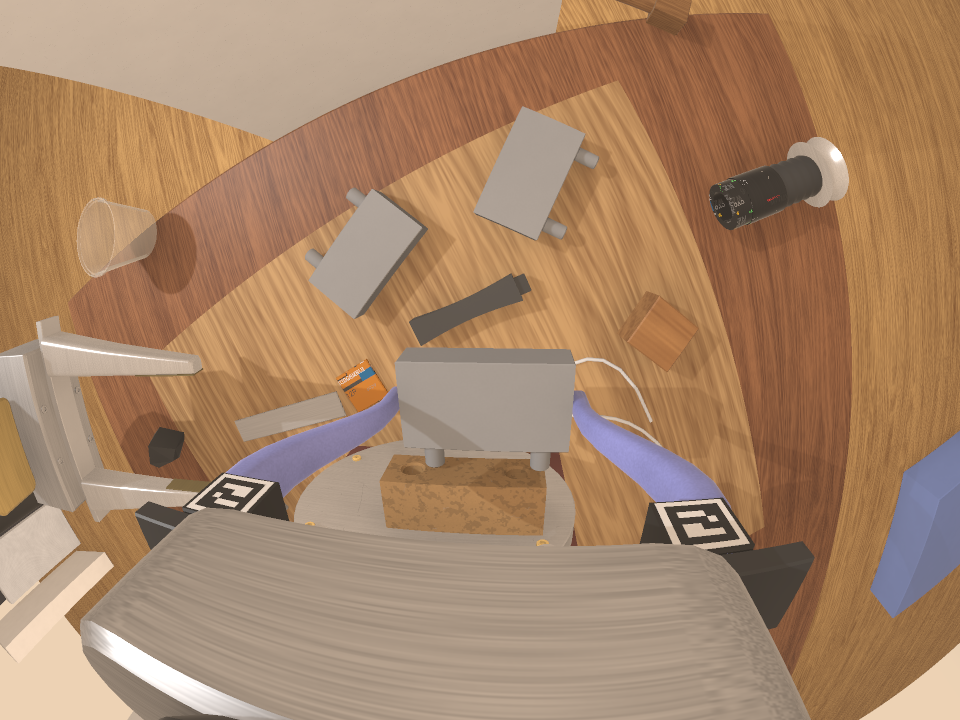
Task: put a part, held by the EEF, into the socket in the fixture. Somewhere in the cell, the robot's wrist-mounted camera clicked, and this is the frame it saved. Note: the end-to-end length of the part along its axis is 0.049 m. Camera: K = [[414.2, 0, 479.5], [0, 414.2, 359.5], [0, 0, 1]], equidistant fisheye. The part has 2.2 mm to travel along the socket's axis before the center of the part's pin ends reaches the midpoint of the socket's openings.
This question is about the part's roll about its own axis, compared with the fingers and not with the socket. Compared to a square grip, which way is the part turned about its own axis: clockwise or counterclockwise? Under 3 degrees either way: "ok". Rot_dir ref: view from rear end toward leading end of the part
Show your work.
Across its leading end, its midline runs from x=426, y=462 to x=549, y=466
Square in the fingers, that would run from x=426, y=462 to x=549, y=466
So it's rolled about 0°
Answer: ok
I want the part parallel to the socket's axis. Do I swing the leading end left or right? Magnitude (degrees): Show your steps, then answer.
Leading end at x=487, y=465
30 mm back along its center line: x=486, y=401
If it were straight, that would be at x=486, y=399
The difference has a component of 0.9 px left
At about 2.56 px/mm, that's 0.9 / 2.56 = 0.4 mm
Its rear end leans asin(0.4 / 30) = 1° that way, so its leading end points right
Answer: 1 degree left
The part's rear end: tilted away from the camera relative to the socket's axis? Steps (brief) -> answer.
Leading end at x=487, y=465
30 mm back along its center line: x=486, y=401
If it were straight, that would be at x=486, y=399
The difference has a component of 2.5 px towards the camera
At about 0.93 px/mm, that's 2.5 / 0.93 = 2.7 mm
Its rear end leans asin(2.7 / 30) = 5° that way, so its leading end points away from the camera
Answer: No
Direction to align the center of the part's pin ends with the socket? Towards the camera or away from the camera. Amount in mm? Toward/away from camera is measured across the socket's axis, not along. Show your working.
Leading end at x=487, y=465, socket at x=464, y=471
Gap along the axis ≈ 2.2 mm
Pushed straight in, it lands at x=487, y=469
Its miss has a component of 1.0 px away from the camera
Scale that way ≈ 1.2 px/mm
Offset = 1.0 / 1.2 = 0.8 mm
Answer: 0.8 mm towards
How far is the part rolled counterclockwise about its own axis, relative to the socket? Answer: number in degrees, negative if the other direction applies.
-1
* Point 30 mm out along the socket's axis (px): x=462, y=405
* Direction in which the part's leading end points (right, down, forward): [0.02, 0.94, 0.35]
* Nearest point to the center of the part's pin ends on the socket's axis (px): x=464, y=466
